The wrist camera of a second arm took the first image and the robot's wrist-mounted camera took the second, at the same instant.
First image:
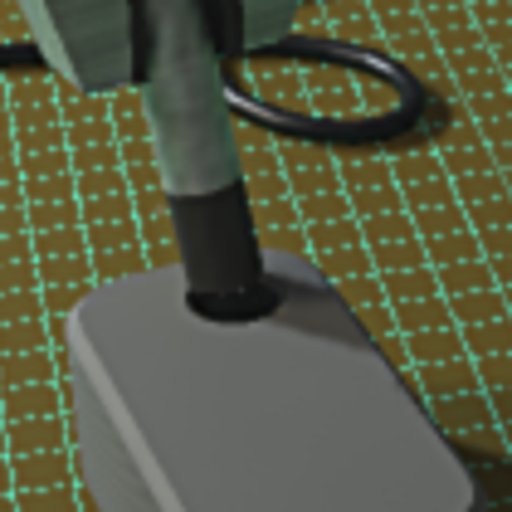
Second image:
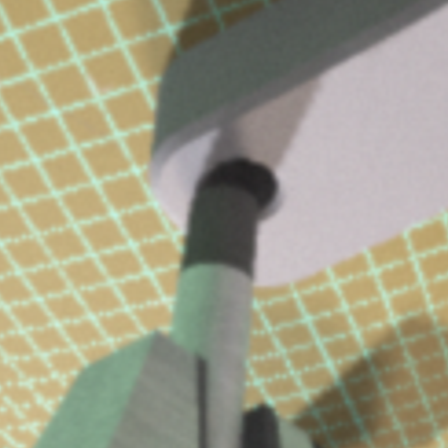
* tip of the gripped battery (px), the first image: (226, 277)
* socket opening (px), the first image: (236, 295)
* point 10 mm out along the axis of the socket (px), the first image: (232, 231)
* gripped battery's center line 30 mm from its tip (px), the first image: (176, 68)
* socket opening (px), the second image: (240, 192)
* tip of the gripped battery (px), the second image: (224, 206)
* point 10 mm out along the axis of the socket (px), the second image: (242, 236)
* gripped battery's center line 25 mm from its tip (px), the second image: (207, 349)
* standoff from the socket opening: 1.1 mm
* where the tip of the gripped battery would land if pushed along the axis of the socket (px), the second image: (224, 202)
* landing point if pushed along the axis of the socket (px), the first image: (226, 284)
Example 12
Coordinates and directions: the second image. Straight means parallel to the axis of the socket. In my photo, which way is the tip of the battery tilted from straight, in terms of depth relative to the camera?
Toward the camera
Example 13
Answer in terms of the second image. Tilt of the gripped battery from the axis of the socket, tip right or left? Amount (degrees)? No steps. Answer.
right, 6°
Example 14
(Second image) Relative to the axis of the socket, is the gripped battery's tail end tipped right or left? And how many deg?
left, 6°
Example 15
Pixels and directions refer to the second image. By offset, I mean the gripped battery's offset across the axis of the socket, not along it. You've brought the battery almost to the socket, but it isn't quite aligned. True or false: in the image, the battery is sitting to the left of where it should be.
True
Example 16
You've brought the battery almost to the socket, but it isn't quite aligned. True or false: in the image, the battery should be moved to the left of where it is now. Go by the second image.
False
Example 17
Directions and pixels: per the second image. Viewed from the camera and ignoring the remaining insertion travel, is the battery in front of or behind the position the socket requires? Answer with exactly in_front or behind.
behind
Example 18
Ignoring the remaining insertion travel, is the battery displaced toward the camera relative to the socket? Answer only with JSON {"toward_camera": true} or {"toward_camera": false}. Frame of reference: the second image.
{"toward_camera": false}
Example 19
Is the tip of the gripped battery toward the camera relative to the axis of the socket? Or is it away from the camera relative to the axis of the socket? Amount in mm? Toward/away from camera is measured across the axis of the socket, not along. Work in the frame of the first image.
away, 2.8 mm
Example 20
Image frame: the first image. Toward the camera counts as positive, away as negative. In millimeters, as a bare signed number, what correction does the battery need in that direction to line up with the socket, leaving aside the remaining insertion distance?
2.8
